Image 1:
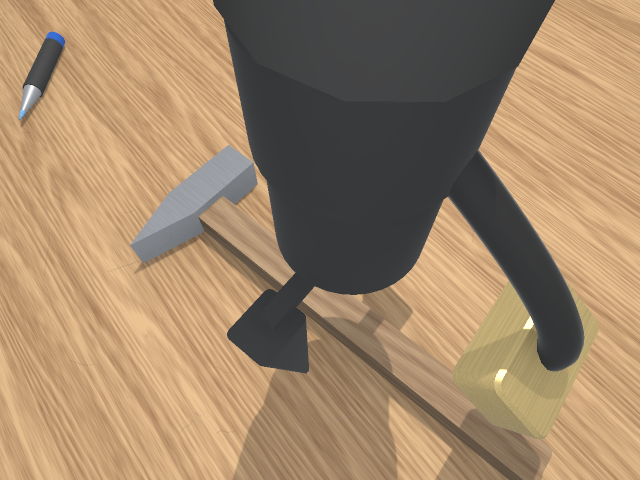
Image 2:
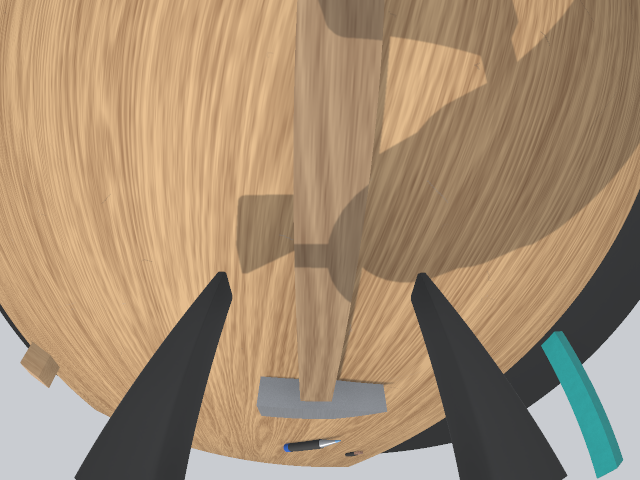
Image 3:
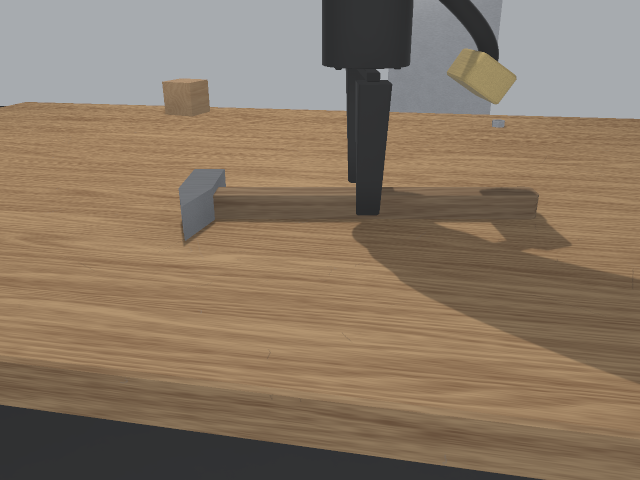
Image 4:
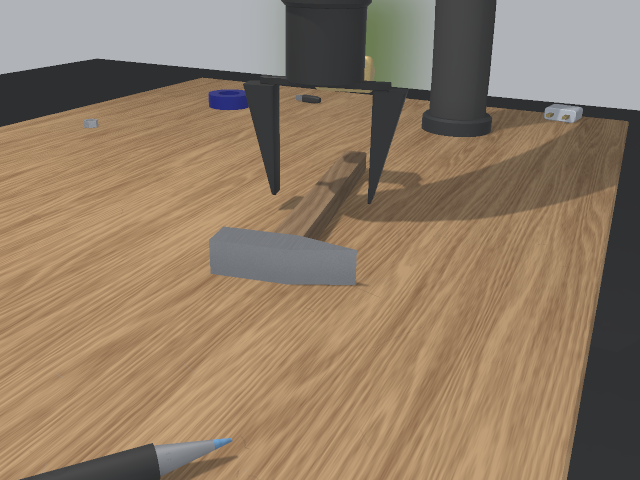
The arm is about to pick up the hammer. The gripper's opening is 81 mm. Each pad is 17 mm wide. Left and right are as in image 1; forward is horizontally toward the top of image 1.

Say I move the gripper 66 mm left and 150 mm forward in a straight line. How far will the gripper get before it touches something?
About 65 mm
